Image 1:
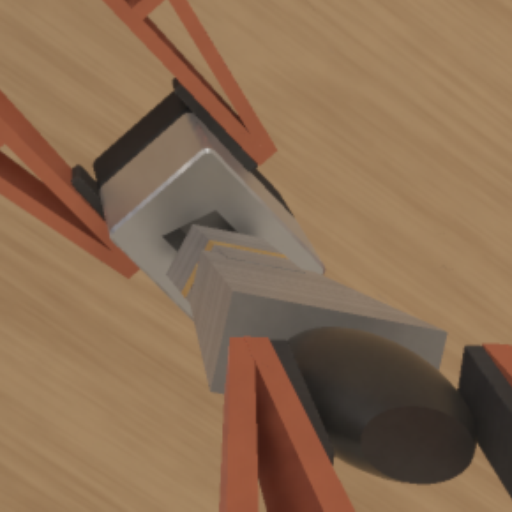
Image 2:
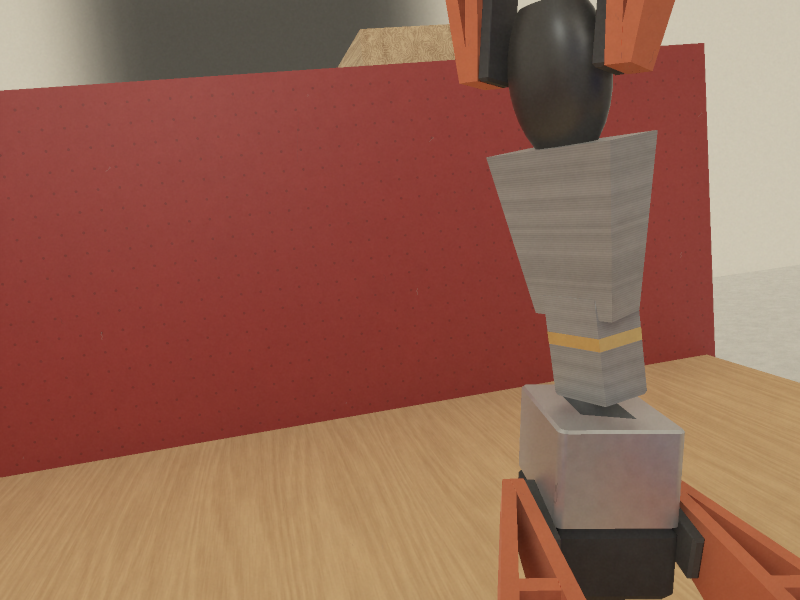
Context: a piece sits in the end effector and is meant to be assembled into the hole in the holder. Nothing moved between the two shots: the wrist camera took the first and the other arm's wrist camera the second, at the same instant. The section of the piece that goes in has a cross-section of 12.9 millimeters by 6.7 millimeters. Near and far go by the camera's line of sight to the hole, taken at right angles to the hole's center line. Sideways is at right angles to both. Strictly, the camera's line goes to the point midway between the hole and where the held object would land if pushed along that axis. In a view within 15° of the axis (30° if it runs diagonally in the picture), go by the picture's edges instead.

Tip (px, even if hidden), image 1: (220, 256)
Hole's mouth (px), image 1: (218, 253)
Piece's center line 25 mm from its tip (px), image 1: (289, 322)
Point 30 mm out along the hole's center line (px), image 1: (277, 389)
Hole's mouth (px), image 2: (594, 404)
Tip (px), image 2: (594, 393)
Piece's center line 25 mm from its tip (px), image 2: (575, 225)
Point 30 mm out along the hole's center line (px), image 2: (605, 199)
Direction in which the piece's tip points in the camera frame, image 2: [0.17, 0.96, 0.23]
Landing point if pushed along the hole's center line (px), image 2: (594, 405)
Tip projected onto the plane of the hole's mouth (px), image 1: (217, 249)

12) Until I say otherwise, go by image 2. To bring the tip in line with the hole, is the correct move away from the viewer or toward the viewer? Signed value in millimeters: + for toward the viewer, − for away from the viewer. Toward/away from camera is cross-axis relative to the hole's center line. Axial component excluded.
-0.6

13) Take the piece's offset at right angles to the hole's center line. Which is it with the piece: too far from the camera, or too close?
Too close to the camera, 0.6 mm.

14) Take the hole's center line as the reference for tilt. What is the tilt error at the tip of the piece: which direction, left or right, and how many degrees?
Right, 9°

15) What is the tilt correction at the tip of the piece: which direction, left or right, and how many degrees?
Left, 9°

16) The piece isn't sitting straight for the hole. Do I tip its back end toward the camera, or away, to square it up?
Away

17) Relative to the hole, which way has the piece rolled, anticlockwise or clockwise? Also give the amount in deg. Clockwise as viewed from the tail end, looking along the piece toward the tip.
33° anticlockwise

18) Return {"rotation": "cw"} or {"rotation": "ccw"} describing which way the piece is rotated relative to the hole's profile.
{"rotation": "ccw"}

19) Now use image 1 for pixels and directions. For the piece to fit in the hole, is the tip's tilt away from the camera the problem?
Yes
